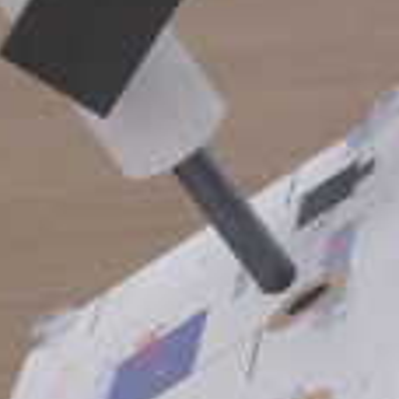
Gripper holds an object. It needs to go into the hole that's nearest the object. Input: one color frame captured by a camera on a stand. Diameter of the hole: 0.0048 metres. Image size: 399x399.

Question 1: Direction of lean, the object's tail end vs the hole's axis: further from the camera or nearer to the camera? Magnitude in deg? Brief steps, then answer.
If it were straight, the object would be seen about 77° from end-on
It's seen about 65° from end-on
Its tail end leans 77 - 65 = 12° nearer to the camera, so its tip points further from the camera
Final answer: nearer, 12°

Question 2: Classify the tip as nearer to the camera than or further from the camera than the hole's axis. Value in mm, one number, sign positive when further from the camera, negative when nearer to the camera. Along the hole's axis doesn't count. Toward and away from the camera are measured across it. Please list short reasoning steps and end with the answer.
Tip at (282, 284), hole at (308, 299)
Gap along the axis ≈ 1.9 mm
Pushed straight in, it lands at (294, 300)
Its miss has a component of 7.1 px further from the camera
Scale that way ≈ 2.53 px/mm
Offset = 7.1 / 2.53 = 2.8 mm
Final answer: 2.8

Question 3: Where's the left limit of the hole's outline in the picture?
(286, 315)

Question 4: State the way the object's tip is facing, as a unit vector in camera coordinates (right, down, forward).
[0.53, 0.71, 0.46]

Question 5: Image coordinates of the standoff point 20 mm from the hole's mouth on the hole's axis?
(181, 124)

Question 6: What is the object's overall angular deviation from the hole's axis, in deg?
12°
